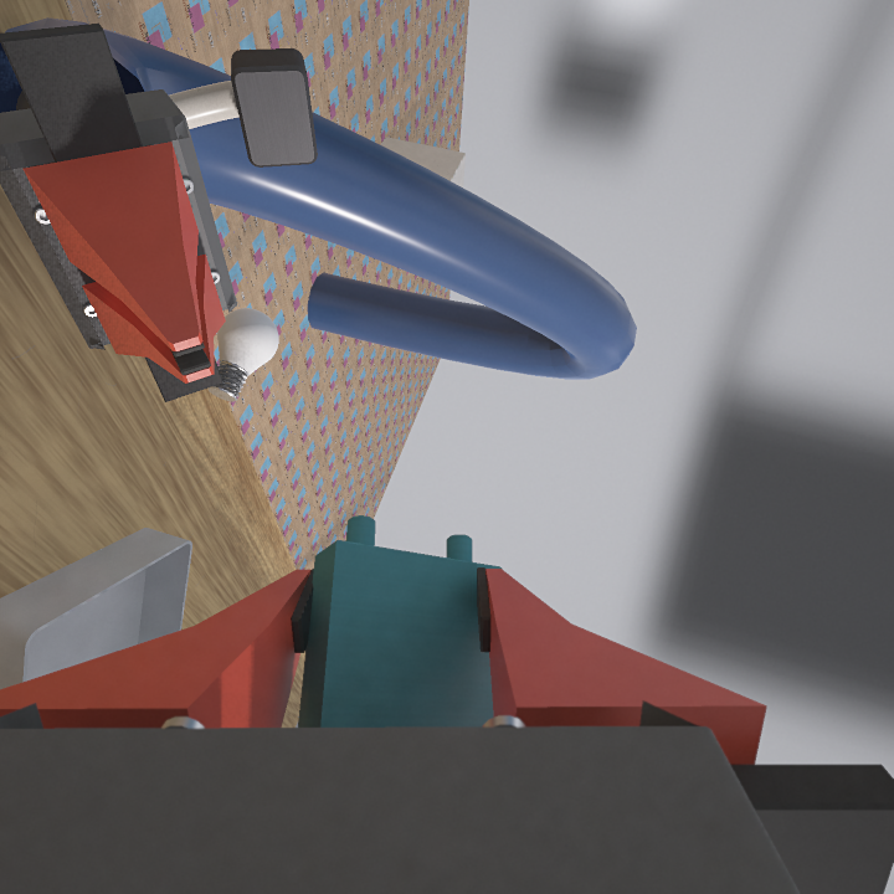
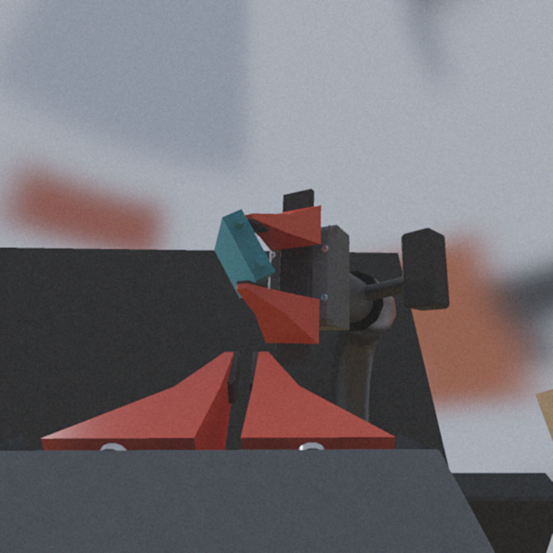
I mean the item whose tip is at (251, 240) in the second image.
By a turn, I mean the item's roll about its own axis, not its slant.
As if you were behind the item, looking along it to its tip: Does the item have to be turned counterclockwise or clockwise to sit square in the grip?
Counterclockwise
